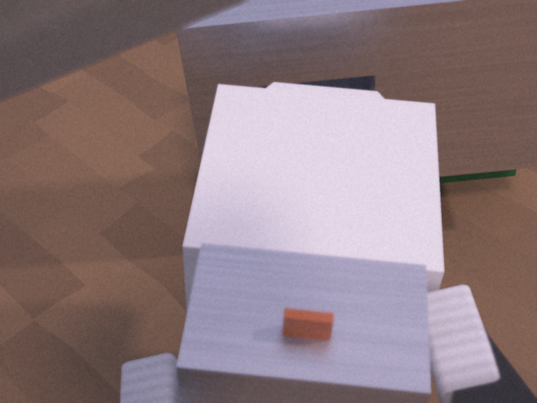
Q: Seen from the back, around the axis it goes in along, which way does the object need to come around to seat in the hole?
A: Counterclockwise

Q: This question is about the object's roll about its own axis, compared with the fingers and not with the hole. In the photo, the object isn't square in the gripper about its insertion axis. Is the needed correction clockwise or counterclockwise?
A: Counterclockwise

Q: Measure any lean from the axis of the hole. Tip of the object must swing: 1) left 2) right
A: 1

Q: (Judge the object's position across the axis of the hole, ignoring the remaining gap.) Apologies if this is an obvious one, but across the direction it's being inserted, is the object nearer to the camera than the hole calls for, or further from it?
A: nearer

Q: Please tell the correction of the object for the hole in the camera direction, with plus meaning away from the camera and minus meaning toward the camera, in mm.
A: +10.6 mm
